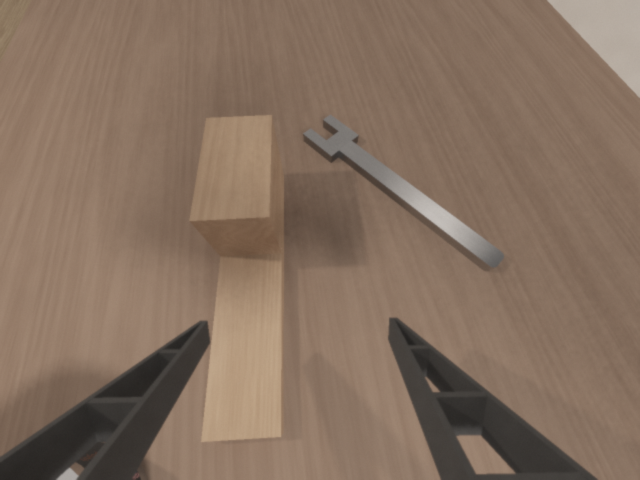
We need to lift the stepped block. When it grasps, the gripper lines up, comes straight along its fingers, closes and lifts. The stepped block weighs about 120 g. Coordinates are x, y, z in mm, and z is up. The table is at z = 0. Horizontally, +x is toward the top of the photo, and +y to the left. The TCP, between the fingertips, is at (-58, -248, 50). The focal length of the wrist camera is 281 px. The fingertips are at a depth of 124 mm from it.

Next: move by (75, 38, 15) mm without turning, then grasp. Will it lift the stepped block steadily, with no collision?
No.
